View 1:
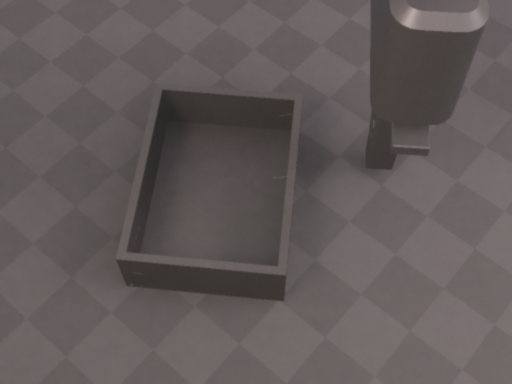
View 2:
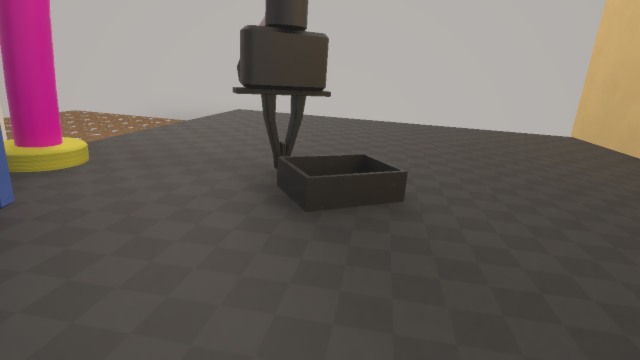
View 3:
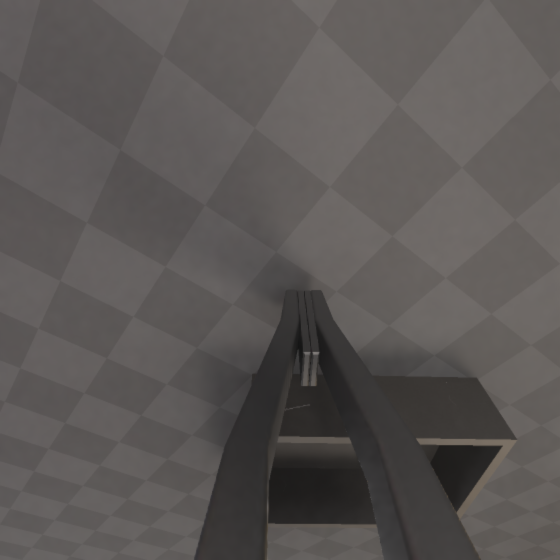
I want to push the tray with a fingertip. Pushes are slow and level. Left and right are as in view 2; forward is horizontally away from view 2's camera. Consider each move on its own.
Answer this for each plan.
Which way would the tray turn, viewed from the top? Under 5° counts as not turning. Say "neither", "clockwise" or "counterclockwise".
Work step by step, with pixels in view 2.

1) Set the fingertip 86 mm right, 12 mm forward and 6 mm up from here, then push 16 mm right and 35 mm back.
Center of mass: (339, 182)
Path: (354, 165) to (371, 174)
Looking along the push, its line passes 50 mm left of the center of mass.
Pushing on the left turns it clockwise.
Answer: clockwise

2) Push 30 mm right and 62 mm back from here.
Center of mass: (339, 182)
Path: (281, 168) to (305, 185)
Looking along the push, its line passes 30 mm right of the center of mass.
Pushing on the right turns it counterclockwise.
Answer: counterclockwise

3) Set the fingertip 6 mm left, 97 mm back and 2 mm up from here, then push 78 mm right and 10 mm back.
Center of mass: (339, 182)
Path: (263, 192) to (350, 201)
Looking along the push, its line passes 45 mm right of the center of mass.
Pushing on the right turns it counterclockwise.
Answer: counterclockwise

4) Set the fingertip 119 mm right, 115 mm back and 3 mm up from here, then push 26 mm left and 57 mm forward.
Center of mass: (339, 182)
Path: (405, 207) to (367, 185)
Looking along the push, its line passes 28 mm right of the center of mass.
Pushing on the right turns it counterclockwise.
Answer: counterclockwise

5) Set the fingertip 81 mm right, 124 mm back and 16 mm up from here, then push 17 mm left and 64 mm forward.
Center of mass: (339, 182)
Path: (364, 193) to (340, 172)
Looking along the push, its line passes 1 mm right of the center of mass.
That leaves almost no lever to turn it.
Answer: neither

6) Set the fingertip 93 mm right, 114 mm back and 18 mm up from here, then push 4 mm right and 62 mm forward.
Center of mass: (339, 182)
Path: (377, 188) to (372, 170)
Looking along the push, its line passes 32 mm right of the center of mass.
Pushing on the right turns it counterclockwise.
Answer: counterclockwise
